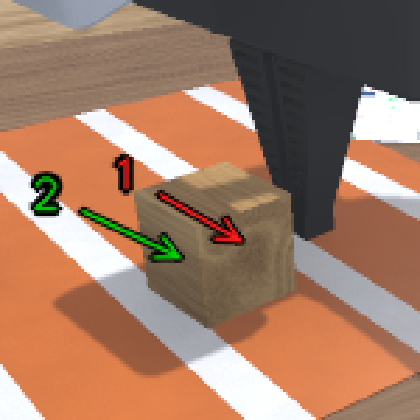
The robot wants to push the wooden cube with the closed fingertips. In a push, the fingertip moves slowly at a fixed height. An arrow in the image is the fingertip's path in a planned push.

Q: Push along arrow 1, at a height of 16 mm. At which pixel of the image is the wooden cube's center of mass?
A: (217, 242)

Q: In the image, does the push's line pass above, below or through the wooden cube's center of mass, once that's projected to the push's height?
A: Above it

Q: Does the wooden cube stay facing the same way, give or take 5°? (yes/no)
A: no
